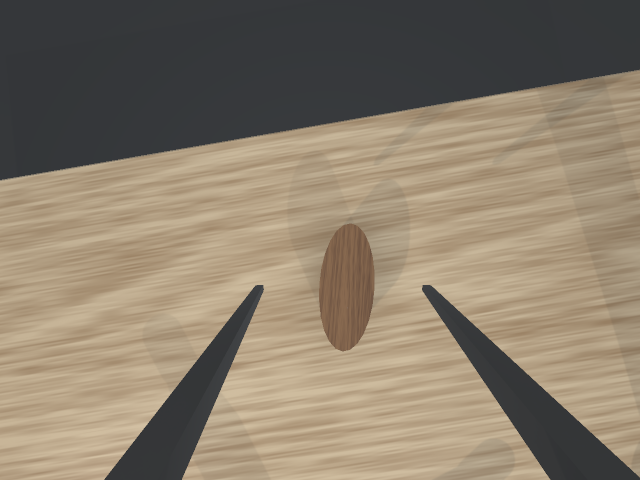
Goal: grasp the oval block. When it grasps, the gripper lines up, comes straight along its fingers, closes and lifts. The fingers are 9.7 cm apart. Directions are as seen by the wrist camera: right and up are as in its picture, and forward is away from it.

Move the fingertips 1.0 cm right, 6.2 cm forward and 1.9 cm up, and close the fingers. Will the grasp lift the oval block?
Yes
